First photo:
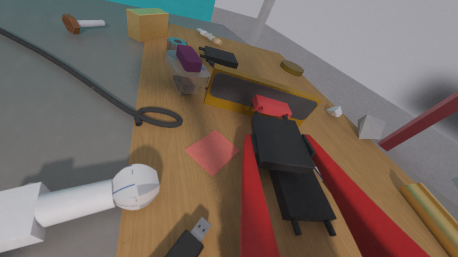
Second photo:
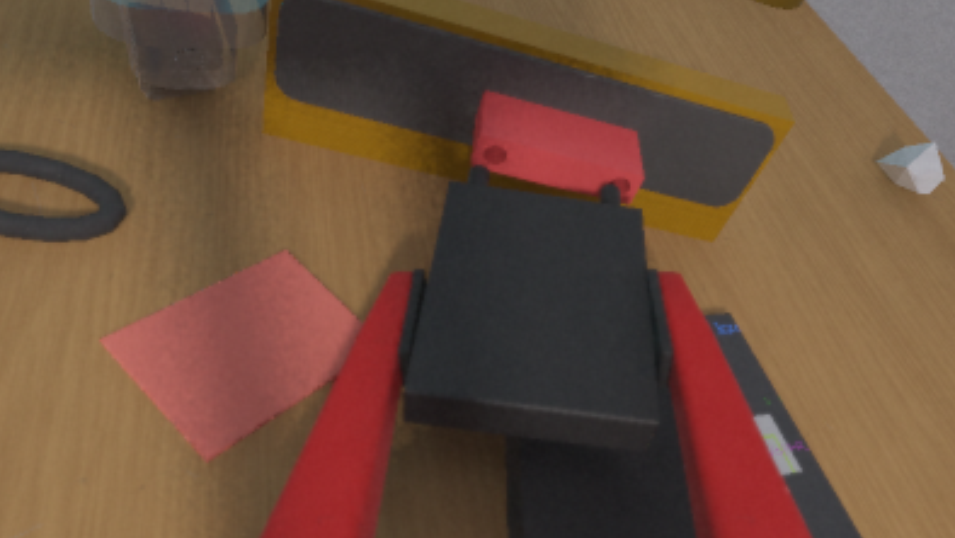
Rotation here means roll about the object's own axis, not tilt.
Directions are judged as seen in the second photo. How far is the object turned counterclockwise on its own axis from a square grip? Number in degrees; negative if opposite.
-8
